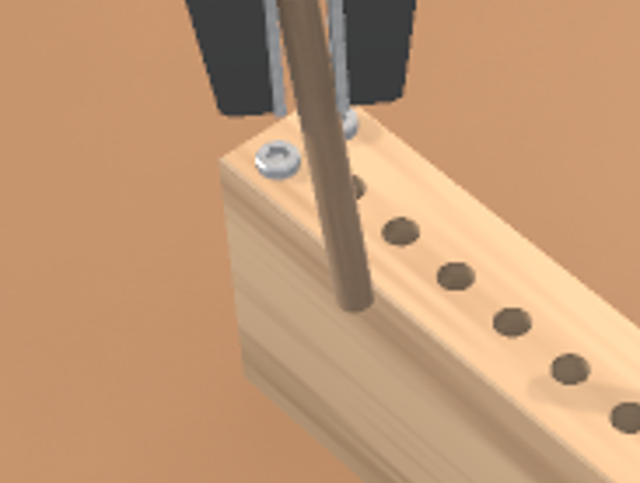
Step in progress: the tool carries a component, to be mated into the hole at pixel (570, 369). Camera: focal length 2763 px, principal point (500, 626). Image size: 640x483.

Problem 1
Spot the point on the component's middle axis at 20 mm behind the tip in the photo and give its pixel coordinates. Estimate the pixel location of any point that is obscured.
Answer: (328, 161)

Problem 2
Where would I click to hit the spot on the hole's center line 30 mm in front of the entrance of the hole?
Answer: (576, 167)

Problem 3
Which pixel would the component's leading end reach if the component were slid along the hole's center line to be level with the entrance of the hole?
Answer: (359, 357)

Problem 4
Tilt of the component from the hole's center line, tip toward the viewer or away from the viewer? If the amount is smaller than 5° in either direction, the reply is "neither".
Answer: neither

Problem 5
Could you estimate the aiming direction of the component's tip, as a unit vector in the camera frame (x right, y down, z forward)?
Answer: [0.09, 0.57, 0.81]

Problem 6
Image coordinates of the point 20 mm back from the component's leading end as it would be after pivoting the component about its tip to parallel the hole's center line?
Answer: (346, 159)

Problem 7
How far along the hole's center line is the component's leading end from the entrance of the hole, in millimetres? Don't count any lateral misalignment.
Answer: 9.4 mm

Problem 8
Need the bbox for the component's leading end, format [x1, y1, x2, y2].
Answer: [336, 283, 374, 312]

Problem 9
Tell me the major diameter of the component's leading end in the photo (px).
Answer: 39 px

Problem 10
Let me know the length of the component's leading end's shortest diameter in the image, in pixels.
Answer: 29 px

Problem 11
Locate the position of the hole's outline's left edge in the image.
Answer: (550, 369)

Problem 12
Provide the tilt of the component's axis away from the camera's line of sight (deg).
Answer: 42.7°

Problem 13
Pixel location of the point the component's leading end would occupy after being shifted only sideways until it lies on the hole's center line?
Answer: (572, 310)

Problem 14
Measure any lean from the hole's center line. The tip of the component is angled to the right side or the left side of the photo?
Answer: It is angled to the right side.

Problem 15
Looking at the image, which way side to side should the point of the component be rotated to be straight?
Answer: Left

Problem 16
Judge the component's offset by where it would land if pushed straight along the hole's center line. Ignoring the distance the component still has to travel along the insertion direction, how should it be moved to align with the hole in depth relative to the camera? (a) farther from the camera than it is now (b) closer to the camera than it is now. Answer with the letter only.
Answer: b

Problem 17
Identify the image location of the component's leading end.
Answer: (355, 298)
